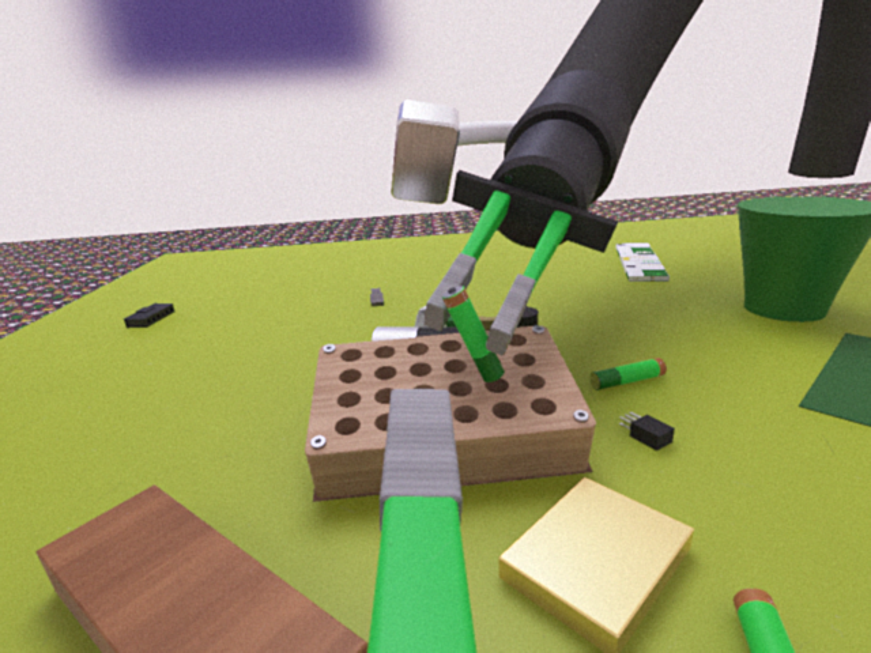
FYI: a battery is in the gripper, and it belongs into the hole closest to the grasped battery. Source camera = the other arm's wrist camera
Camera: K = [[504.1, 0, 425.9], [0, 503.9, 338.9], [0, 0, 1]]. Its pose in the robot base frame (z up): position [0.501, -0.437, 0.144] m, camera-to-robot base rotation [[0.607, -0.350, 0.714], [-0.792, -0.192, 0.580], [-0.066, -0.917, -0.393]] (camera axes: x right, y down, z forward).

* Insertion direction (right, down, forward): [0.05, 0.82, 0.57]
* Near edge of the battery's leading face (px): (493, 382)
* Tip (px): (494, 376)
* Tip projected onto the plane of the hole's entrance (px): (493, 384)
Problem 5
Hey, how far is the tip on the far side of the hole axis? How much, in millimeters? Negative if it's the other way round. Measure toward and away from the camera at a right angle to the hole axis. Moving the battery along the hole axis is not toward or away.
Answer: 0.7
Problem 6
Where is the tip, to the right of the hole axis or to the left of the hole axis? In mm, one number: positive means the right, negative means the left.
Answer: -1.4
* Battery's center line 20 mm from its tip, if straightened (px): (495, 339)
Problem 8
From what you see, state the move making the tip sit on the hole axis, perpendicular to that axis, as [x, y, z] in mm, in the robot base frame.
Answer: [0.1, -1.5, -0.2]
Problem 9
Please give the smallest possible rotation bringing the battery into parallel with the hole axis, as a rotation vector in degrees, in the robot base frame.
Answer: [26, 4, 5]
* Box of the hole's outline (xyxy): [484, 377, 509, 393]
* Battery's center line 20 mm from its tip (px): (475, 339)
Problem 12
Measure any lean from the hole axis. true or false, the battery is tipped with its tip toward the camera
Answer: true
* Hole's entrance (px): (496, 385)
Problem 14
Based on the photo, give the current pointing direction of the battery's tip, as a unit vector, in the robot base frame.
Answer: [0.21, -0.32, -0.92]
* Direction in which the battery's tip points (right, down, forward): [0.44, 0.83, 0.33]
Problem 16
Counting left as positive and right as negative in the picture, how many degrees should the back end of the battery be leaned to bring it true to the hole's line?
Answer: -25°
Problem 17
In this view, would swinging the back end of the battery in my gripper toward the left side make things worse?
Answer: Yes
